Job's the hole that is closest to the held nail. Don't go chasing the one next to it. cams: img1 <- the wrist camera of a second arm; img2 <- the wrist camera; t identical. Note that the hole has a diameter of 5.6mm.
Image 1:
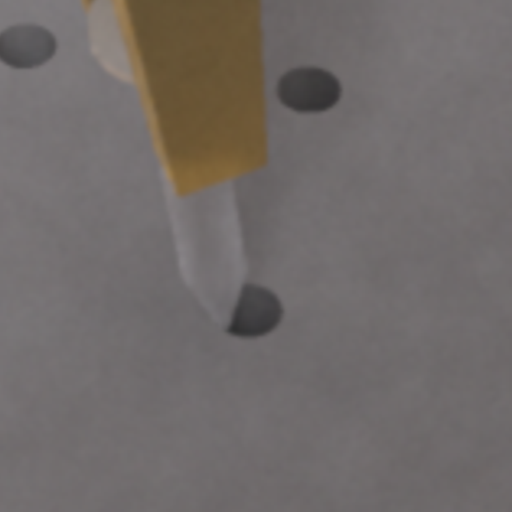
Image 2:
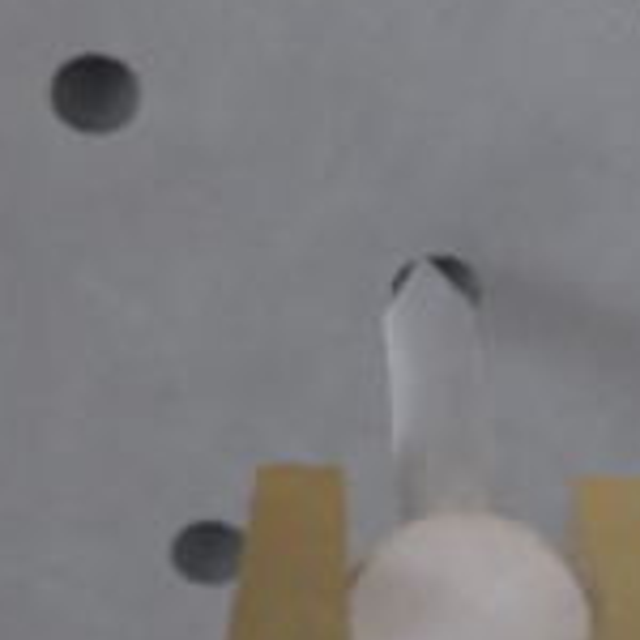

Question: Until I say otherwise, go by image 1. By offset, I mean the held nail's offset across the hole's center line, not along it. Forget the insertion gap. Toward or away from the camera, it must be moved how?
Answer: Away from the camera
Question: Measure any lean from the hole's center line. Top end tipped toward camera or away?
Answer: toward
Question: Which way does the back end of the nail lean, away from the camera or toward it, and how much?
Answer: Toward the camera, 4 degrees.
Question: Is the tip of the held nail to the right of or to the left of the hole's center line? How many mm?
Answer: Left, 1.8 mm
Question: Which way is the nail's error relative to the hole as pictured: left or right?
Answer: Left
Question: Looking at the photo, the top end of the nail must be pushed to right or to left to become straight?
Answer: right
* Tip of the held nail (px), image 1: (225, 325)
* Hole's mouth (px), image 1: (247, 310)
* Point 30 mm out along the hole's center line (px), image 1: (244, 49)
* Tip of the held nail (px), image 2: (423, 263)
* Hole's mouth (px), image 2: (436, 292)
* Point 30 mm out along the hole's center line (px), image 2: (488, 627)
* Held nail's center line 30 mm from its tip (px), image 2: (454, 534)
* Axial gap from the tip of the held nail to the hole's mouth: 0.2 mm
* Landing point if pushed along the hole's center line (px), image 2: (423, 261)
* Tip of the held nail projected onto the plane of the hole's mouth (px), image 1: (225, 327)
